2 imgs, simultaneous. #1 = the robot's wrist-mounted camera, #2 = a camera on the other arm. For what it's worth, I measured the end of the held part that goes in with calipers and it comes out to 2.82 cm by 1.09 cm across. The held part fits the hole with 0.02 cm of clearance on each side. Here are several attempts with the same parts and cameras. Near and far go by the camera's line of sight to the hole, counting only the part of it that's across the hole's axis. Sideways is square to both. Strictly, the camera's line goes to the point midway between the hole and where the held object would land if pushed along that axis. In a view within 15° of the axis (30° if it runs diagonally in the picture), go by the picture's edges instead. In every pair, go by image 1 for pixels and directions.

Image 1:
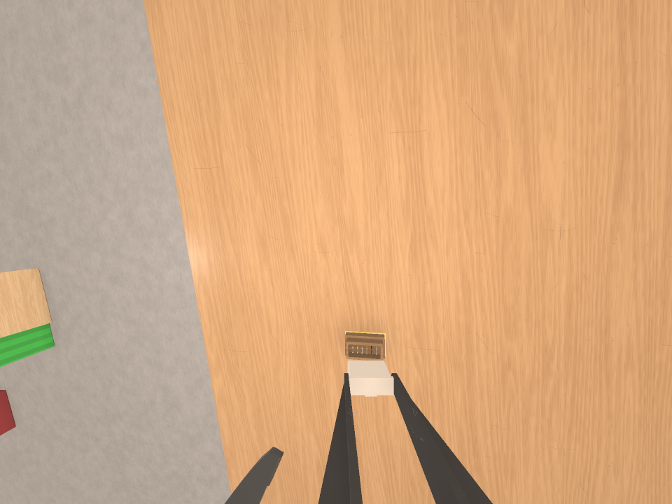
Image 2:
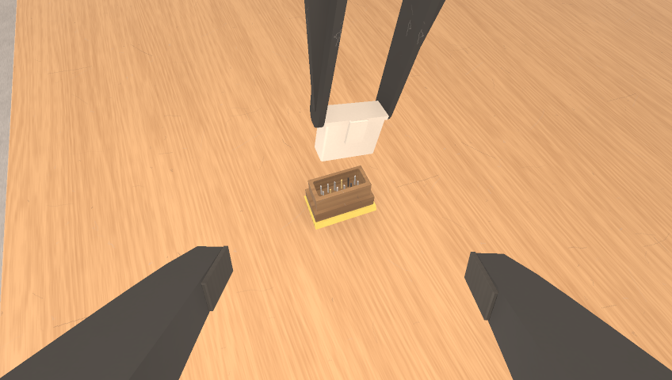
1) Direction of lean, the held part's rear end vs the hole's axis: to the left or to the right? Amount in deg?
Right, 10 degrees
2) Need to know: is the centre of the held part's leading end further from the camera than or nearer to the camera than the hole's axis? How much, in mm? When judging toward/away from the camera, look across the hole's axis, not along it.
Further, 0.5 mm
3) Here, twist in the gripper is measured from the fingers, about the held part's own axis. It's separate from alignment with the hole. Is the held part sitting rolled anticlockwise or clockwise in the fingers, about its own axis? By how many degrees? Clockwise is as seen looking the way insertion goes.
0 degrees
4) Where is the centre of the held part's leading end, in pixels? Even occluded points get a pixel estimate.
(366, 367)
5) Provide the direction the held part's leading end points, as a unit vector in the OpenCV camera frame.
[0.00, 0.00, 1.00]

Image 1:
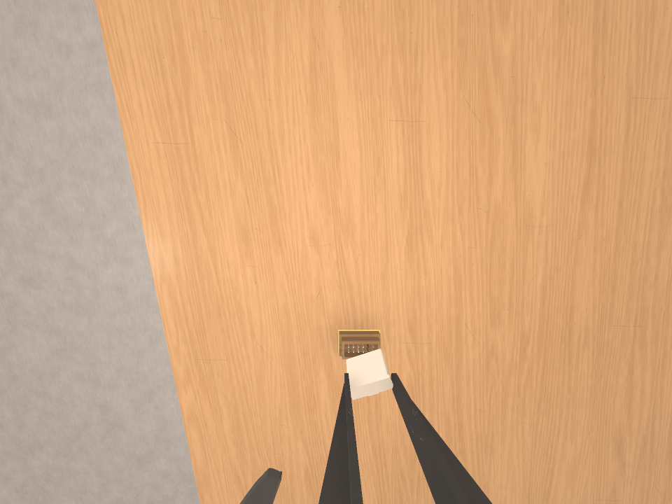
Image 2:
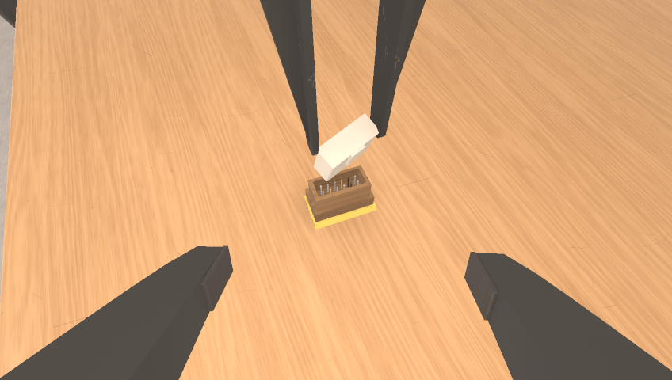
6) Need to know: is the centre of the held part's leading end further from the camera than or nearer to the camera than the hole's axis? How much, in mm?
Nearer, 1.6 mm
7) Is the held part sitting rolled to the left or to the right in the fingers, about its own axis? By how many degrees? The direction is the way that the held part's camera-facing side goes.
Left, 22 degrees
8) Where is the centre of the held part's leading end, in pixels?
(365, 358)
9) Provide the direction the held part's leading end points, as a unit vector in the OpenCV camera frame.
[-0.04, -0.41, 0.91]

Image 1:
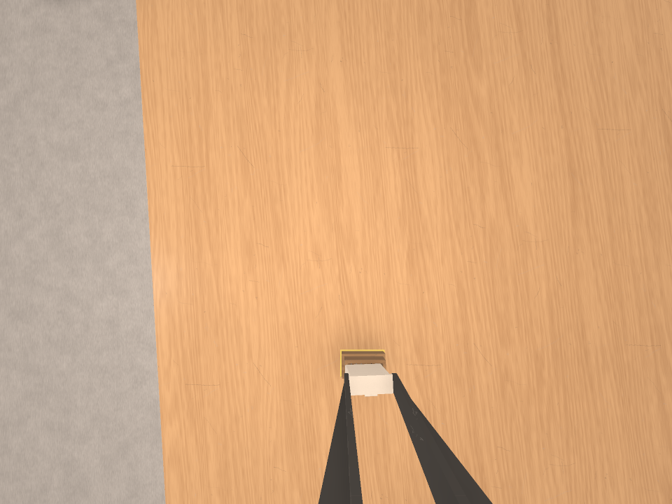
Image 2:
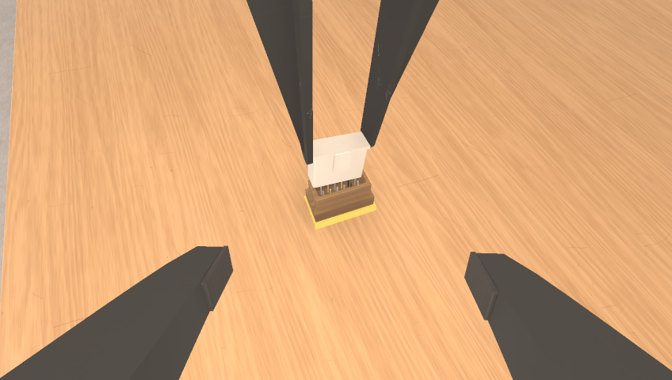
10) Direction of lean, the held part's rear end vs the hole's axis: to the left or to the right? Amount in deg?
Right, 5 degrees
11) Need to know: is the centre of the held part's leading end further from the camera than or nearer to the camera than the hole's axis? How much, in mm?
Nearer, 1.9 mm
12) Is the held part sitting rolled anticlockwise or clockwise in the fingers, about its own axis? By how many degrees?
0 degrees
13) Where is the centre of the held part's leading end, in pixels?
(363, 371)
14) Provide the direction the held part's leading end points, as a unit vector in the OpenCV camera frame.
[-0.10, 0.18, 0.98]

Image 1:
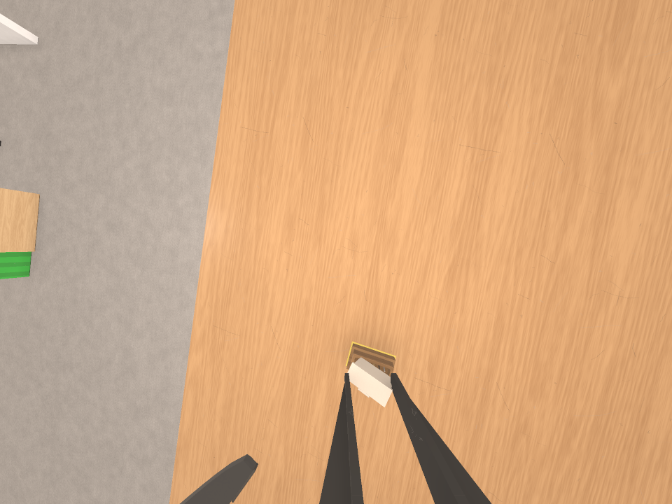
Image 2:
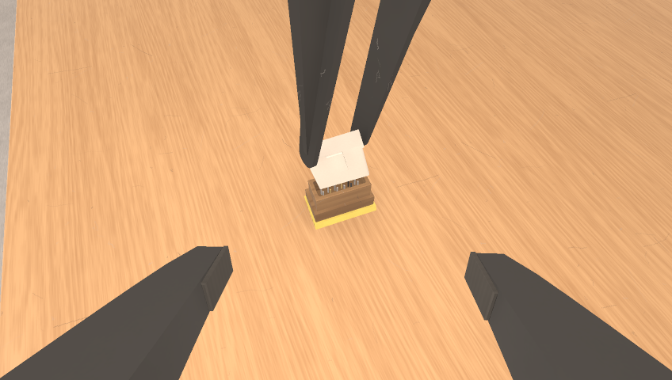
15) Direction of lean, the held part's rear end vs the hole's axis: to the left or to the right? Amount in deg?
Left, 11 degrees
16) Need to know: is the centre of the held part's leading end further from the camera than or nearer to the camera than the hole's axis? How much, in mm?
Further, 0.8 mm
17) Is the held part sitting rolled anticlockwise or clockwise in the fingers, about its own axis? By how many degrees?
Clockwise, 29 degrees
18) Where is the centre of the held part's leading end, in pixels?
(373, 374)
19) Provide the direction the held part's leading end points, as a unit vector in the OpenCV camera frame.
[0.33, 0.25, 0.91]

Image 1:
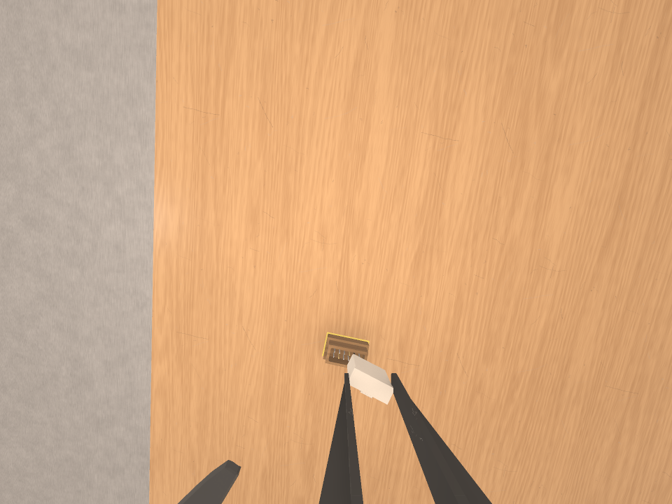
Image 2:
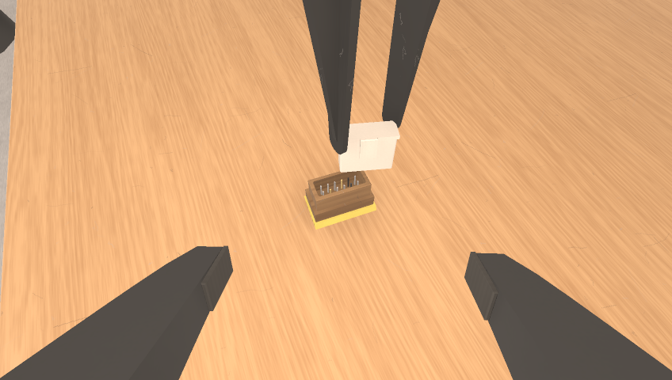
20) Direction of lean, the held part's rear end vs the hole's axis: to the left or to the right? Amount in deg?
0 degrees
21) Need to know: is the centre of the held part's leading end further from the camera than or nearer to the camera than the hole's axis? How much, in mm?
Further, 5.6 mm
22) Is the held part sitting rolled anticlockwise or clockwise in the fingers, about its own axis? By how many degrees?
Clockwise, 27 degrees
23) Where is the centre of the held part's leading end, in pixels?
(366, 368)
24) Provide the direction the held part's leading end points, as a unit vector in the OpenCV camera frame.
[0.01, 0.04, 1.00]

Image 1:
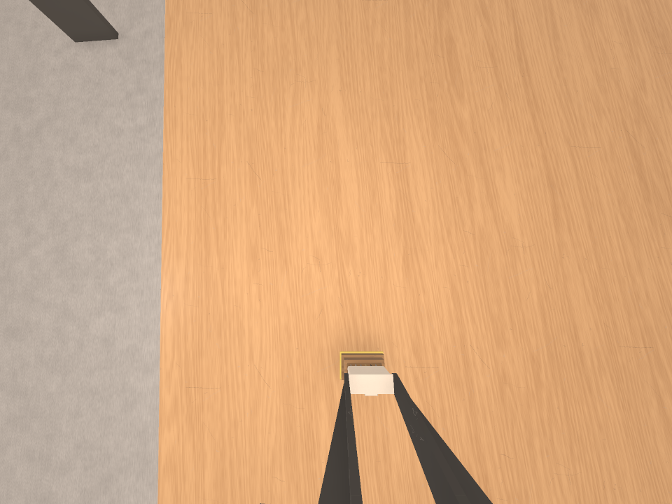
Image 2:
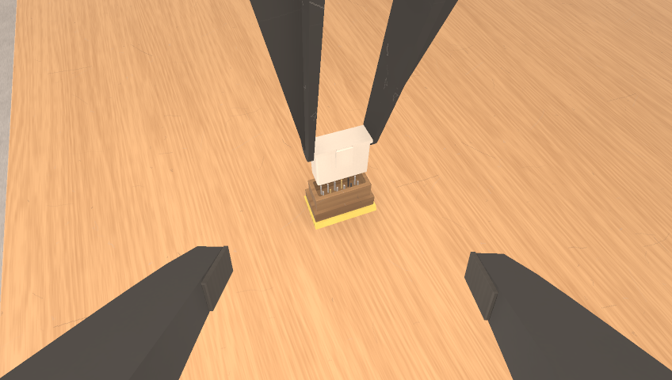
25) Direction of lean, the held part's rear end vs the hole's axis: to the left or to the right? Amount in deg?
0 degrees
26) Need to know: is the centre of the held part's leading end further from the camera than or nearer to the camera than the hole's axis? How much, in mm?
0.0 mm
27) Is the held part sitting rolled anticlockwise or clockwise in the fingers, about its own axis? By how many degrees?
0 degrees
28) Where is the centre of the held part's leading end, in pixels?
(366, 373)
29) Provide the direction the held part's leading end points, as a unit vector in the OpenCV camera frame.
[0.00, 0.26, 0.97]
